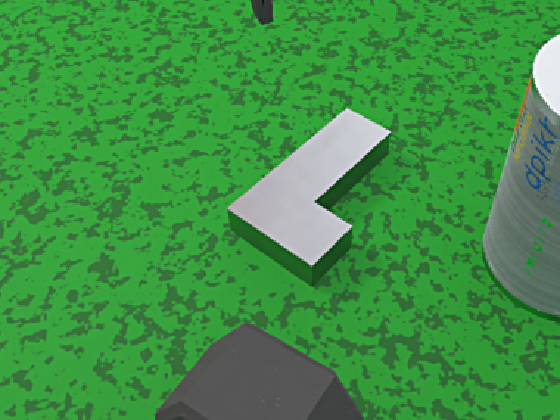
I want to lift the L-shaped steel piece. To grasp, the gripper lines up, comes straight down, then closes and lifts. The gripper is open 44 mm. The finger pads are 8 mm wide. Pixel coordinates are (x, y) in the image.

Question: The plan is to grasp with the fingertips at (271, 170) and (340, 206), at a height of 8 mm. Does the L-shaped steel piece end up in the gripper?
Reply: Yes.
